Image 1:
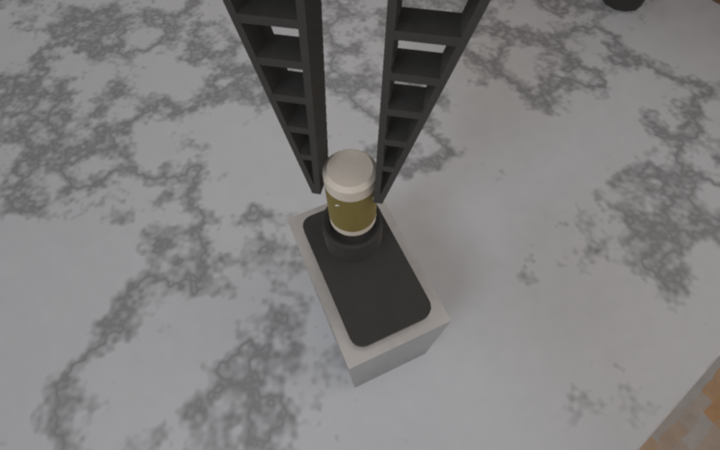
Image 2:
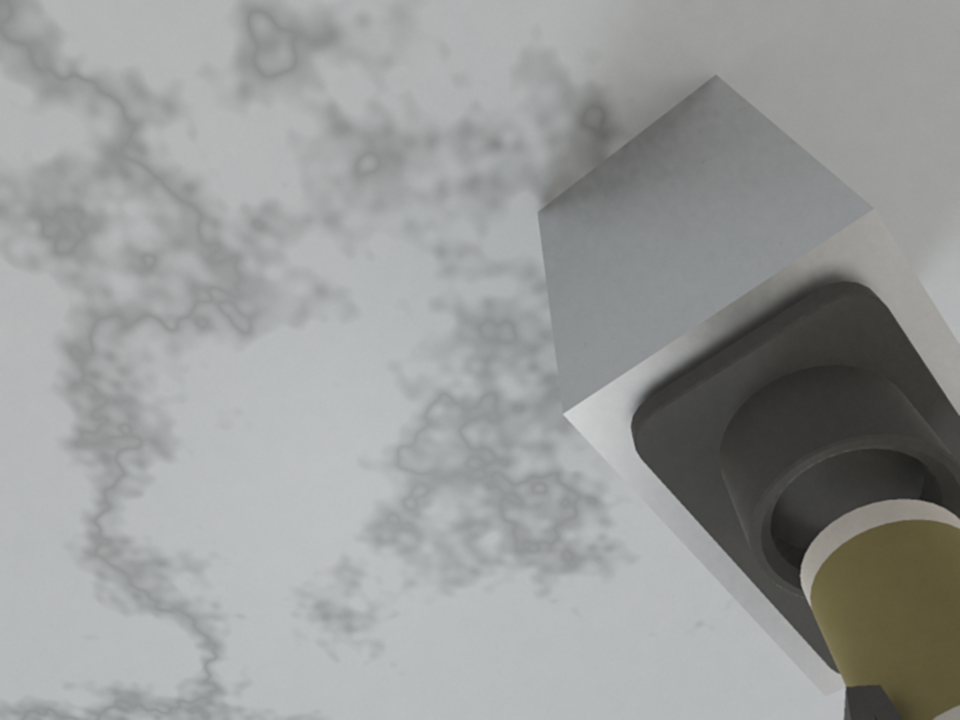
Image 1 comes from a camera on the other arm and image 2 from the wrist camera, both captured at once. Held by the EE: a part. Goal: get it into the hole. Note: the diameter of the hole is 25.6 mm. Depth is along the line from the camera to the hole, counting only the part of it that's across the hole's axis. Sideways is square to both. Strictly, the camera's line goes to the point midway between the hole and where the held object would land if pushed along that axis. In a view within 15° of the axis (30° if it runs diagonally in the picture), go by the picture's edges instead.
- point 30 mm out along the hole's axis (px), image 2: [956, 692]

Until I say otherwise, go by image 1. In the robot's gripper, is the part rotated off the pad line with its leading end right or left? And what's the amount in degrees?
0 degrees
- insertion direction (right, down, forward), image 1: [0.02, 0.46, 0.89]
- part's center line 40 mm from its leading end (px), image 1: [349, 170]
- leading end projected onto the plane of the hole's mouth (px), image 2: [865, 531]
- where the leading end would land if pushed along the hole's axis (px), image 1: [353, 222]

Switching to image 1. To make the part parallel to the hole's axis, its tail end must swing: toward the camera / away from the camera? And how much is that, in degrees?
toward, 1 degree

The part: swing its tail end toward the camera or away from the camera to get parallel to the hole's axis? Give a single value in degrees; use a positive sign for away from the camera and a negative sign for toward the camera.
-1
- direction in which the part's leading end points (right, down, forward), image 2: [0.02, -0.47, 0.88]

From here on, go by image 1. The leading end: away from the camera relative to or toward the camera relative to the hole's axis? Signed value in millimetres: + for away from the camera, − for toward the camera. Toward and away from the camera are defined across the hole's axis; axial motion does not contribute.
-1
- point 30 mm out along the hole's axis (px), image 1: [349, 189]
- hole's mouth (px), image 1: [352, 220]
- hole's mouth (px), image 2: [860, 525]
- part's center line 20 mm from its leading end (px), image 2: [944, 665]

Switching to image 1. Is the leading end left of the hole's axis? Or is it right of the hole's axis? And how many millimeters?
right, 1 mm
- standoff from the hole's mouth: 5 mm
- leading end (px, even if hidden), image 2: [879, 556]
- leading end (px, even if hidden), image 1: [352, 217]

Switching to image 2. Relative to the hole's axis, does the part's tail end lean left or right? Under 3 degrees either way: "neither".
neither

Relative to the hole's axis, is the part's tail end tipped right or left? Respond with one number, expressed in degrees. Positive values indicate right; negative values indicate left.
1
